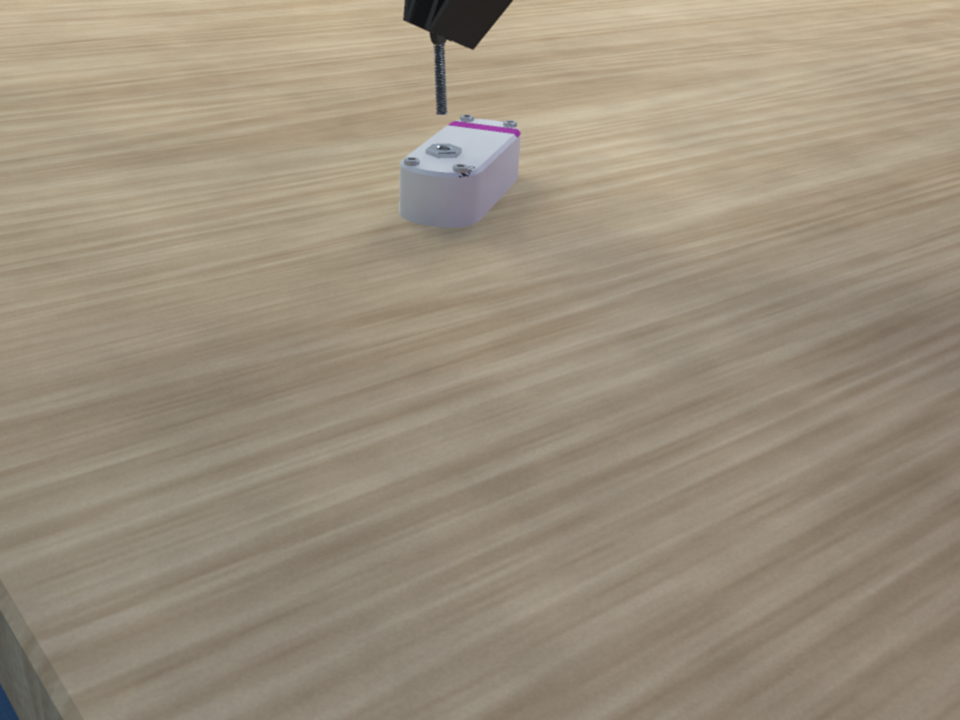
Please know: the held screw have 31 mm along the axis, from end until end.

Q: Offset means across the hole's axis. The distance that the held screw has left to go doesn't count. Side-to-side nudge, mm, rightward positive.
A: 1 mm
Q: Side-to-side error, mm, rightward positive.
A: -1 mm
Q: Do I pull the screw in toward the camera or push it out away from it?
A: Pull it in toward the camera, 2 mm.
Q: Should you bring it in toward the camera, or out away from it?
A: In toward the camera
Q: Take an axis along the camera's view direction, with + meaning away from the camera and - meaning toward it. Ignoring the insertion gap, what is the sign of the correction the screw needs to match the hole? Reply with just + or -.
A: -
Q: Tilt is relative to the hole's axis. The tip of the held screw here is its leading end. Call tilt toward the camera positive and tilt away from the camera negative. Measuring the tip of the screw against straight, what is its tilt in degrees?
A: +7°
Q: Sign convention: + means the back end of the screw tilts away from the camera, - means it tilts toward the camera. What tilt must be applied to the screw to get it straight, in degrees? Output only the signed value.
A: -7
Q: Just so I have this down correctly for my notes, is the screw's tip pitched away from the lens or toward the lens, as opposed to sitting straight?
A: Toward
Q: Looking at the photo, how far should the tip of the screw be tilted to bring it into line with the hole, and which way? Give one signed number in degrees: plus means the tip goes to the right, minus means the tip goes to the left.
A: -4°
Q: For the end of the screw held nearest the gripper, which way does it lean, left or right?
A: left
